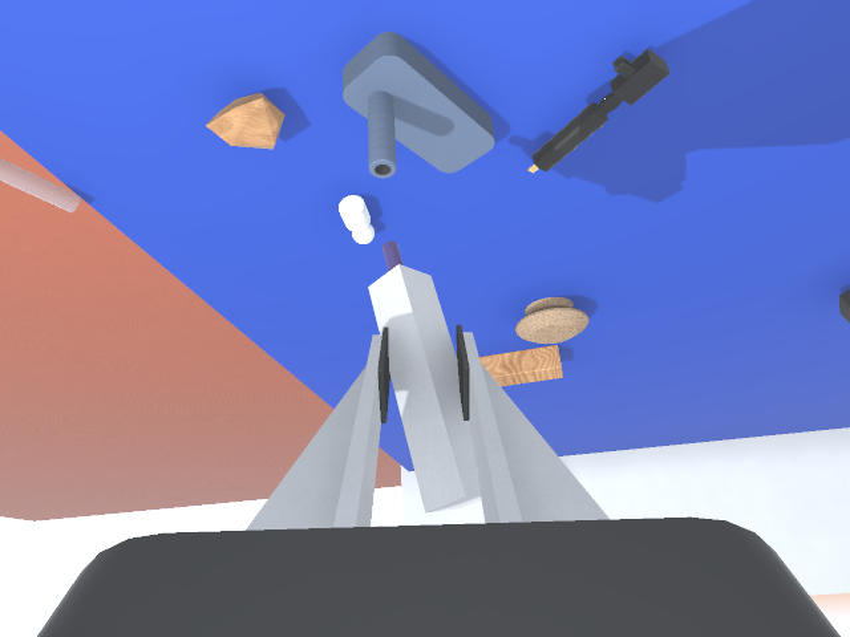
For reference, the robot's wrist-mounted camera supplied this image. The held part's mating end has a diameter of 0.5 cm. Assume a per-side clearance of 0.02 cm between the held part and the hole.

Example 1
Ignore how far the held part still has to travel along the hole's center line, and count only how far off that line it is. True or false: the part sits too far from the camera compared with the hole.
True

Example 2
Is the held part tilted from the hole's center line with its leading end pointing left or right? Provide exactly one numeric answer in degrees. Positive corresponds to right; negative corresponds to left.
-12
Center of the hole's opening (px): (382, 169)
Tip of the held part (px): (389, 245)
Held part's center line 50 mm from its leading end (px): (430, 387)
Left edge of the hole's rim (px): (375, 170)
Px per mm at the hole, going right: 2.9
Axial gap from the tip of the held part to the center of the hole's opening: 29.5 mm
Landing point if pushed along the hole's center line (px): (387, 174)
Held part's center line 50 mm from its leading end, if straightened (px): (394, 392)
